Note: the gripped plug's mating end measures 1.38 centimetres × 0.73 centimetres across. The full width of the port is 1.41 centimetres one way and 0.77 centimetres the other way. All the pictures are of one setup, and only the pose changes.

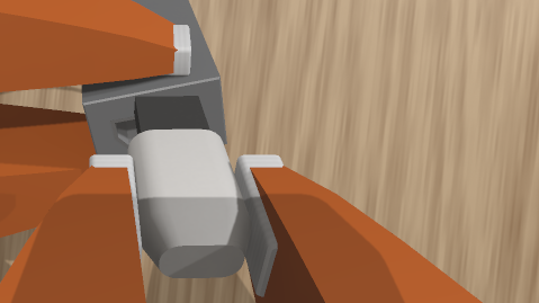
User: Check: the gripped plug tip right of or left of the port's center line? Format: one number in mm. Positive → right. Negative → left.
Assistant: +5
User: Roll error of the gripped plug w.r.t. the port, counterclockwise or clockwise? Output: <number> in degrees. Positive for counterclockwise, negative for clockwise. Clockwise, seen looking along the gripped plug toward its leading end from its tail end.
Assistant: -13
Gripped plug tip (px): [165, 109]
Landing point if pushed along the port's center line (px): [159, 86]

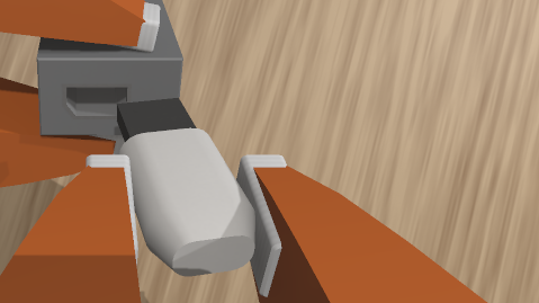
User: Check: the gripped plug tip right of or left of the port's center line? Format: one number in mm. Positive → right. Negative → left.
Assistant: +11
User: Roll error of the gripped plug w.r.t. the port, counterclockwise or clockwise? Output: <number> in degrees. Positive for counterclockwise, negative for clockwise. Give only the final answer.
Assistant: +1
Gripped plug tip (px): [147, 114]
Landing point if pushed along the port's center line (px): [144, 97]
